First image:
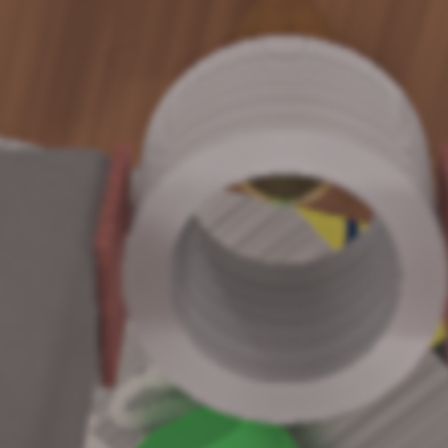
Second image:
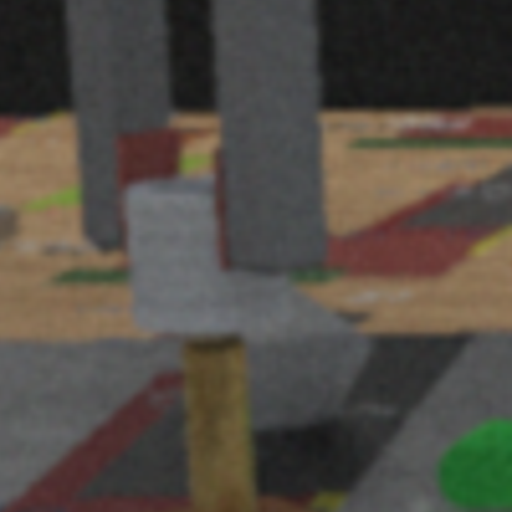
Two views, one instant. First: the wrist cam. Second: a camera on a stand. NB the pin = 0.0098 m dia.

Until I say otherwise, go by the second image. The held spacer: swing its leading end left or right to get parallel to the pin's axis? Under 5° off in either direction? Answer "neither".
neither
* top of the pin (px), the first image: (285, 157)
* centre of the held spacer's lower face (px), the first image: (285, 170)
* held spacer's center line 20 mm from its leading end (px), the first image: (285, 277)
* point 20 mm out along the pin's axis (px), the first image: (285, 260)
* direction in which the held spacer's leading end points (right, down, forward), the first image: [0.00, -0.37, 0.93]
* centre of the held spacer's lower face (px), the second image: (212, 320)
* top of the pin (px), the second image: (213, 338)
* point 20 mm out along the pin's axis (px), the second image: (204, 208)
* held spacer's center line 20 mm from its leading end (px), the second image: (204, 190)
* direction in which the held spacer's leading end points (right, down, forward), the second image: [0.06, 0.97, 0.24]
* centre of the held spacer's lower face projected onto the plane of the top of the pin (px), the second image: (213, 338)
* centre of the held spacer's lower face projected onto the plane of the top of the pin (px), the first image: (285, 158)
